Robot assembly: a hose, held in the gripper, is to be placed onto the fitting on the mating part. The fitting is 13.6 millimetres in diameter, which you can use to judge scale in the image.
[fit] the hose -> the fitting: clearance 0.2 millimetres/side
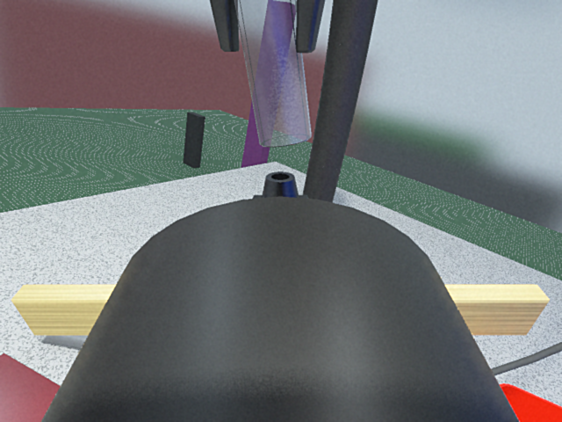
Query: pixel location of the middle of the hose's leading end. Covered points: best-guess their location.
(285, 140)

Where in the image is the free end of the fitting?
(280, 176)

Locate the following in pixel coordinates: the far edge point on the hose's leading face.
(285, 135)

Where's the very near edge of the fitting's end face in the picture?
(280, 182)

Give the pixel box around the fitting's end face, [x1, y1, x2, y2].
[265, 171, 294, 182]

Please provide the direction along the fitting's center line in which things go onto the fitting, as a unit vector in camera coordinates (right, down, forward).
[0.00, 0.89, 0.46]

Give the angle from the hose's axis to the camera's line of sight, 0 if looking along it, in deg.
78

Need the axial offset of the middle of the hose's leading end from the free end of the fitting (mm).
15.7

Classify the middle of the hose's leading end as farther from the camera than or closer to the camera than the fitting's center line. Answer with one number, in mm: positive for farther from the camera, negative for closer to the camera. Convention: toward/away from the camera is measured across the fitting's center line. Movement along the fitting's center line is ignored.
-8.5

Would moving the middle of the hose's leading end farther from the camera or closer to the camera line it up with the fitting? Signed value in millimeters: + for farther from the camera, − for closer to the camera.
+8.5

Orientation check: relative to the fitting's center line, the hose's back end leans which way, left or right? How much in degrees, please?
9° left

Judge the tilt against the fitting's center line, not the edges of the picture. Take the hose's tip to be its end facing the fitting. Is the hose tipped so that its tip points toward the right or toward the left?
Its tip points toward the right.

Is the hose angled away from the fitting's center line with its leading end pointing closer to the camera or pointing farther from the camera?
Closer

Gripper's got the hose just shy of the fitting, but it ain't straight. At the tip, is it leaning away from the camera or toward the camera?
Toward
